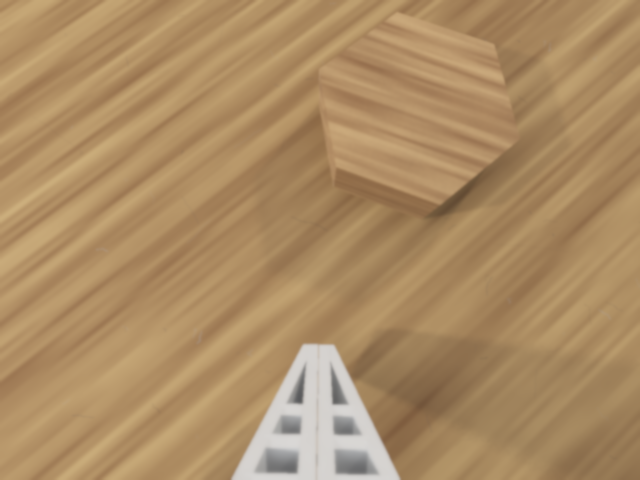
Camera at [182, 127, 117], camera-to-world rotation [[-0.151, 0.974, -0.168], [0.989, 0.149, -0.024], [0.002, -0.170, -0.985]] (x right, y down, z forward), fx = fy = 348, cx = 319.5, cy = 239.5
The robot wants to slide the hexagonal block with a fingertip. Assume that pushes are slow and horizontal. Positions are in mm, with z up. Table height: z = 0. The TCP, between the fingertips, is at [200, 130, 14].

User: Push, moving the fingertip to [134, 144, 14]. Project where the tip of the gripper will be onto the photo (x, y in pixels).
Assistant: [395, 154]

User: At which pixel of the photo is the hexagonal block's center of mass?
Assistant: [409, 119]

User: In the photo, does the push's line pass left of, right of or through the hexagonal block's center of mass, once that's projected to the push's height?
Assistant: Through it

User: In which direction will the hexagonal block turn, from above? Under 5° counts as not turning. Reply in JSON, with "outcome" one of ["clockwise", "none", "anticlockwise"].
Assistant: {"outcome": "none"}
